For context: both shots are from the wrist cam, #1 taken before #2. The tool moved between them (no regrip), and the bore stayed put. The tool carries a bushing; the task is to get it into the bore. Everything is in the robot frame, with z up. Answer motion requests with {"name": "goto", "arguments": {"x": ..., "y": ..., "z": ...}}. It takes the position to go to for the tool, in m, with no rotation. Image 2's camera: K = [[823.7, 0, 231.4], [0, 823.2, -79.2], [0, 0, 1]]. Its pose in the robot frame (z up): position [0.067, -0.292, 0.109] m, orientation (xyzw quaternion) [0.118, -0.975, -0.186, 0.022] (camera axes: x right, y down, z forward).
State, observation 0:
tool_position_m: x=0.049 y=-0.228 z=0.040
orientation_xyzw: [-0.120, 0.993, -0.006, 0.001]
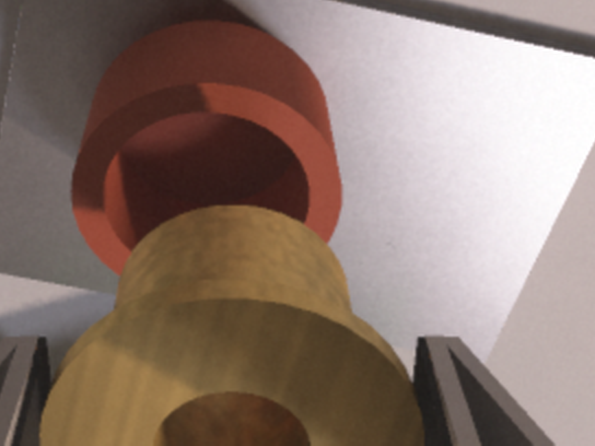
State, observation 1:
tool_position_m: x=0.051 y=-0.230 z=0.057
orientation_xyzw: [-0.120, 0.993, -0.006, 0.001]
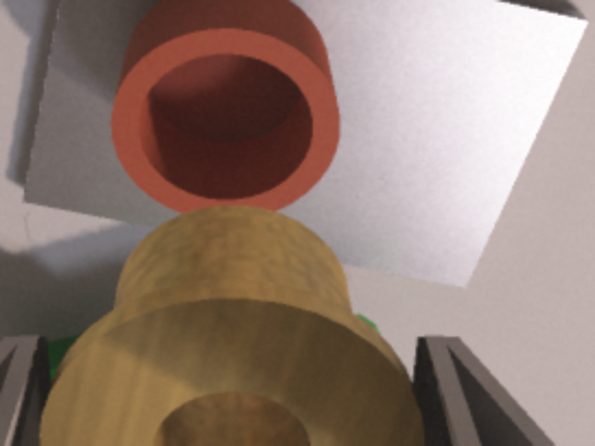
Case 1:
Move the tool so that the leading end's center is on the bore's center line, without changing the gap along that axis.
{"name": "goto", "arguments": {"x": 0.052, "y": -0.229, "z": 0.057}}
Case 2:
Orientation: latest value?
[-0.120, 0.993, -0.006, 0.001]
